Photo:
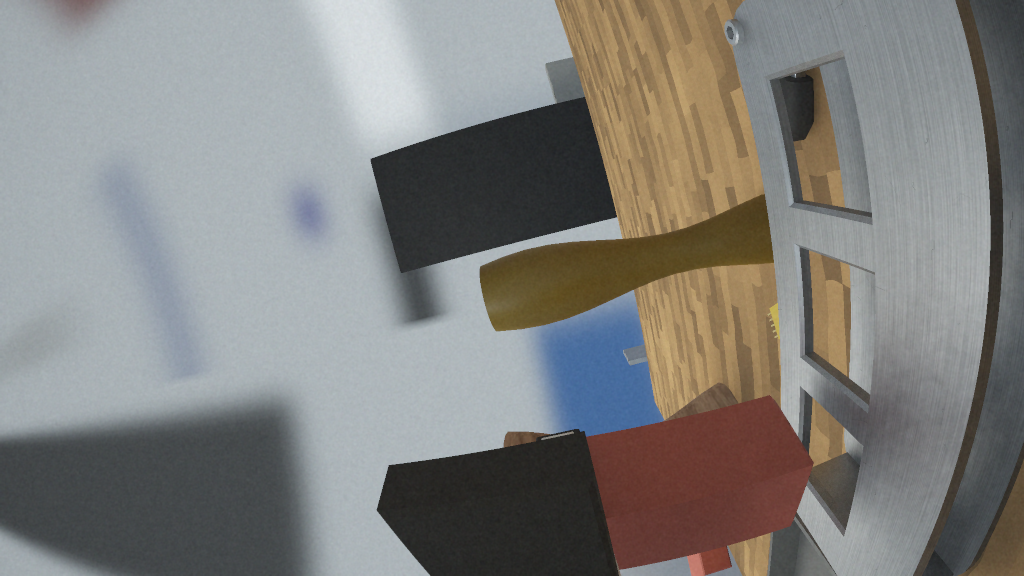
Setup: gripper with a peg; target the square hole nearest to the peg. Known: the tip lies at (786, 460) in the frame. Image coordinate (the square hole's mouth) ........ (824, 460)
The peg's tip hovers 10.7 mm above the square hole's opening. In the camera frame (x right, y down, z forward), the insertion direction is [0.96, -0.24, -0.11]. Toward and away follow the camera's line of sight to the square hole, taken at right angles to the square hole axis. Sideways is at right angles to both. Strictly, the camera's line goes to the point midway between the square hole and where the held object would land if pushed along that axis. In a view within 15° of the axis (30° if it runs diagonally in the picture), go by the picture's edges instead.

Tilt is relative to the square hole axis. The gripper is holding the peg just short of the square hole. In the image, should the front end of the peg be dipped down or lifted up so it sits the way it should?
up
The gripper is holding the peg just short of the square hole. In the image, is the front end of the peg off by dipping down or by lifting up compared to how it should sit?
down
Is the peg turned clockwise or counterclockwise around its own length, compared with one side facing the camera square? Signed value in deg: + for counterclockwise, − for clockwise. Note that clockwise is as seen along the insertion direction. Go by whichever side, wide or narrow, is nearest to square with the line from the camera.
36
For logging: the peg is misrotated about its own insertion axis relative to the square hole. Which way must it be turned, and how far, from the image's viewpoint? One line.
counterclockwise 11 degrees
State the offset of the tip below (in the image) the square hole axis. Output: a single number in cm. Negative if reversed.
-0.40
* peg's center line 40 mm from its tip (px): (636, 498)
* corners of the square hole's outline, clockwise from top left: (801, 390), (860, 447), (842, 532), (797, 470)
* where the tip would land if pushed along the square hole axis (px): (820, 446)
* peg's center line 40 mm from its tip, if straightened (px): (637, 506)
